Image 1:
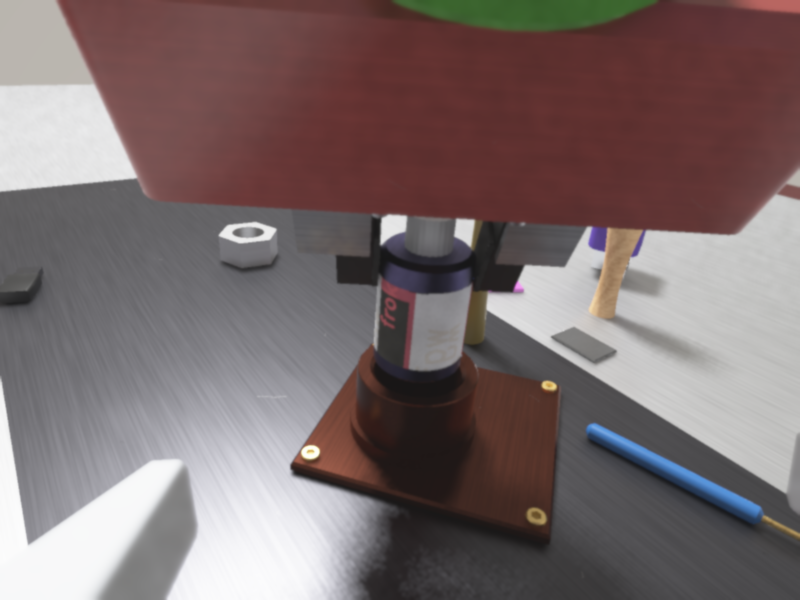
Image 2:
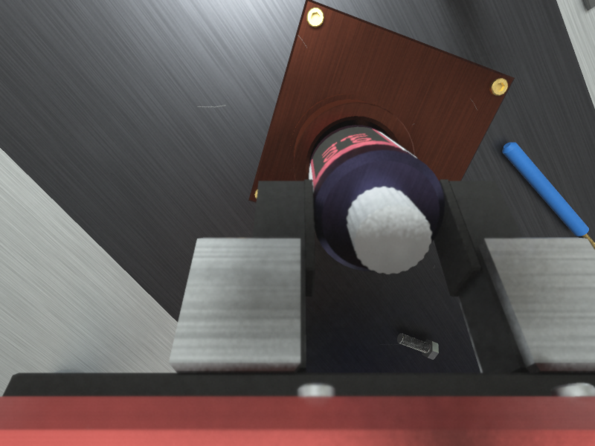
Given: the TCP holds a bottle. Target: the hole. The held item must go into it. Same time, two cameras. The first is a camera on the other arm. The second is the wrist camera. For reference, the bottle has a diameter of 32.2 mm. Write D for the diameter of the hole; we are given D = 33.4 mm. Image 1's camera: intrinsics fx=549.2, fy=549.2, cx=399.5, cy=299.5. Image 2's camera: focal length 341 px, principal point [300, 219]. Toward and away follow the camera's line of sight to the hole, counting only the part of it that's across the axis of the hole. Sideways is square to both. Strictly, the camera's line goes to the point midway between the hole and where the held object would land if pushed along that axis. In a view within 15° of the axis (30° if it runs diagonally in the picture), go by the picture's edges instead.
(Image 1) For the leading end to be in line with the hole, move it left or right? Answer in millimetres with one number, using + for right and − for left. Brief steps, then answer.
Leading end at [416, 359], hole at [418, 367]
Gap along the axis ≈ 3.9 mm
Pushed straight in, it lands at [415, 367]
Its miss has a component of 2.3 px left
Scale that way ≈ 2.67 px/mm
Offset = 2.3 / 2.67 = 0.9 mm
So: 0.9
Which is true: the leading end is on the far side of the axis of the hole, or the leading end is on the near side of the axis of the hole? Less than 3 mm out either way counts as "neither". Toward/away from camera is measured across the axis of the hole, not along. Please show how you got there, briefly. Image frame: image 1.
Image 1: leading end at [416, 359], hole at [418, 367]
Image 2: leading end at [352, 169], hole at [354, 166]
Let g be the gap along the axis, d the offset away from image 1's camera, and s the offset to the right in image 1
s ≈ -0.9 mm
In image 1 it looks 2.9 mm out along the axis: 0.82 g + 0.57 d = 2.9
In image 2 it looks 0.9 mm out along the axis: 0.27 g - 0.73 d + 0.63 s = 0.9
Solving: g = 3.9 mm, d = -0.6 mm
So: neither
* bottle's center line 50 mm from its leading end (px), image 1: [429, 233]
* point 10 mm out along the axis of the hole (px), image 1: [420, 344]
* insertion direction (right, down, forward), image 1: [-0.07, 0.88, 0.47]
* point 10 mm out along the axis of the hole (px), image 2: [358, 172]
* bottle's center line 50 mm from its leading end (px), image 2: [384, 226]
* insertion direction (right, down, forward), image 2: [0.00, -0.37, 0.93]
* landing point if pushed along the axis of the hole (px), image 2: [351, 167]
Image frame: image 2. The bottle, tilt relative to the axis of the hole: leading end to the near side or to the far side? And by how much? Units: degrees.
near side, 1 deg
